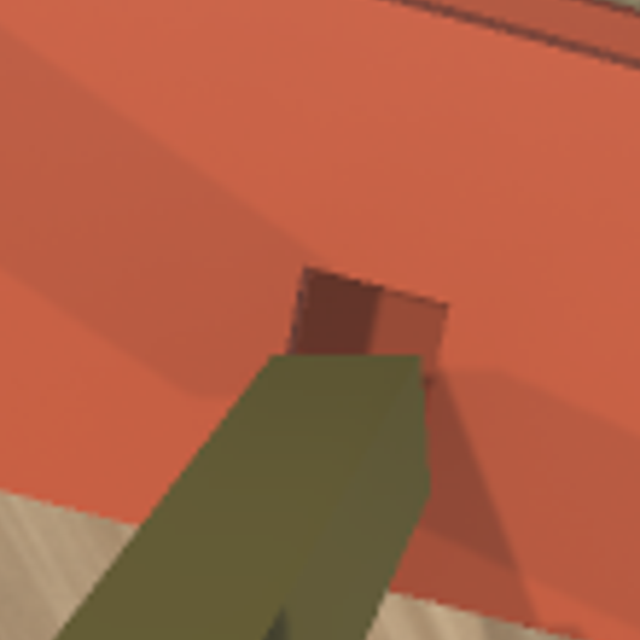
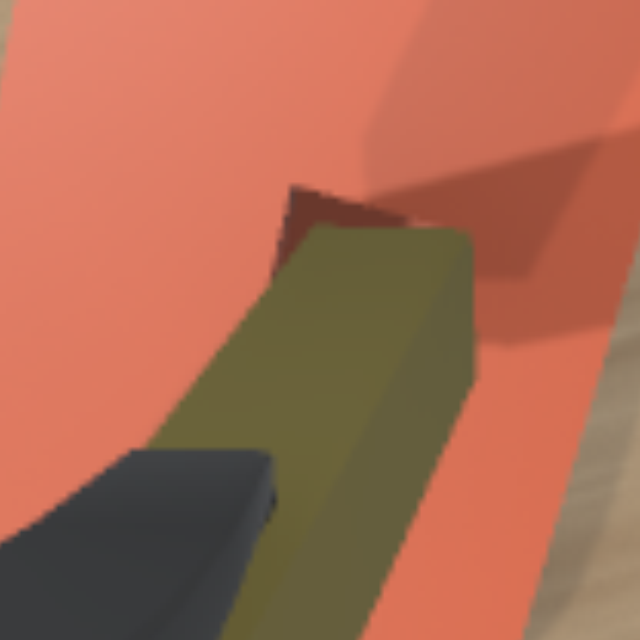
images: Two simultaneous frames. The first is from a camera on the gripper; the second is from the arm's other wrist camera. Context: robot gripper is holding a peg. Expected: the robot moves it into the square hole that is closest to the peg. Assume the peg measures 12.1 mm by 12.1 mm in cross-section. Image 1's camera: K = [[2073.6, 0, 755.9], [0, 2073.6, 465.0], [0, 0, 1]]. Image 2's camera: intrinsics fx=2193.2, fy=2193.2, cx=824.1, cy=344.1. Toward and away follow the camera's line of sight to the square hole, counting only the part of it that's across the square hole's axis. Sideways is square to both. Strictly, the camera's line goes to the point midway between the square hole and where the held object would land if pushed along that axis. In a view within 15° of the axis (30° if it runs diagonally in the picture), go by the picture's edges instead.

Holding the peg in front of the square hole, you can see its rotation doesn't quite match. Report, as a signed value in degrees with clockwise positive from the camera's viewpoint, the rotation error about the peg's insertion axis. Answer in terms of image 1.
-16.0 degrees

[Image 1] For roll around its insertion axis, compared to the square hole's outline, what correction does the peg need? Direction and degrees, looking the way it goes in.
Clockwise 16.0°

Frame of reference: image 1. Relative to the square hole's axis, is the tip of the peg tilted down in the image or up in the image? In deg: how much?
down, 1.5°

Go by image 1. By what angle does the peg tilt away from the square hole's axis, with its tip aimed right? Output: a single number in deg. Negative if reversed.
-1.6

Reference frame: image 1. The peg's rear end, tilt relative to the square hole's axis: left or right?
right

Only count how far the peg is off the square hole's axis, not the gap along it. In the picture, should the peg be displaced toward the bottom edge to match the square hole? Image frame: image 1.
No

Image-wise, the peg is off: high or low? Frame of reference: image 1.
Low

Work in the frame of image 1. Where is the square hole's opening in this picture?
(362, 353)

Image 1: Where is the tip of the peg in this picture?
(353, 422)

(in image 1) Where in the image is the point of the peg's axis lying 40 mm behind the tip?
(232, 629)

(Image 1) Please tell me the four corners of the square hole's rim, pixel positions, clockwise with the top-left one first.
(303, 265), (450, 304), (420, 439), (277, 401)

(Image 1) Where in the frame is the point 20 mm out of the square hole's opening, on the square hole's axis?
(304, 440)

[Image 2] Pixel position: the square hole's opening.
(351, 276)

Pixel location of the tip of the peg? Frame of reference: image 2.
(398, 299)

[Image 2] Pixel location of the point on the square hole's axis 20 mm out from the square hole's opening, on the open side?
(298, 374)

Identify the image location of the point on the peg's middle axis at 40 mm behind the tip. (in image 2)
(269, 518)

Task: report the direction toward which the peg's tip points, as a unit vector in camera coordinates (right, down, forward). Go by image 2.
[0.01, -0.35, 0.94]

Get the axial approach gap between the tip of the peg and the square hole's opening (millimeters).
4.5 mm

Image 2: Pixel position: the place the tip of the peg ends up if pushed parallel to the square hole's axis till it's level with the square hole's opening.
(407, 279)

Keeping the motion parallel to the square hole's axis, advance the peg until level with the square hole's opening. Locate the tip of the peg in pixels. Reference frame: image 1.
(365, 403)
